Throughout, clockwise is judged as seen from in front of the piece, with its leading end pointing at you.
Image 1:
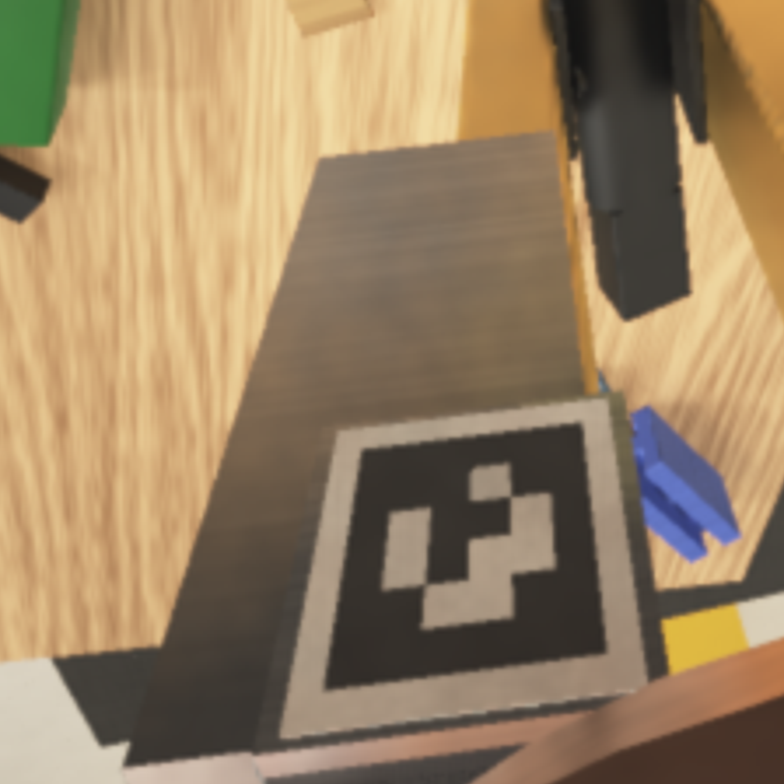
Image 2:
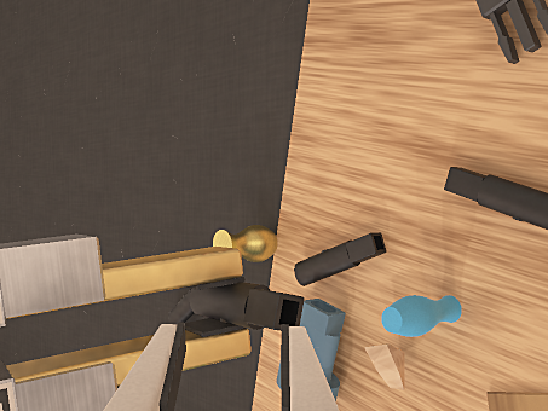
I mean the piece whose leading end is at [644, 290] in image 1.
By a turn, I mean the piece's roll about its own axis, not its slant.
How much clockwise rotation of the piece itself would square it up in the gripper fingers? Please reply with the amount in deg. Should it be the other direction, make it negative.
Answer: -20
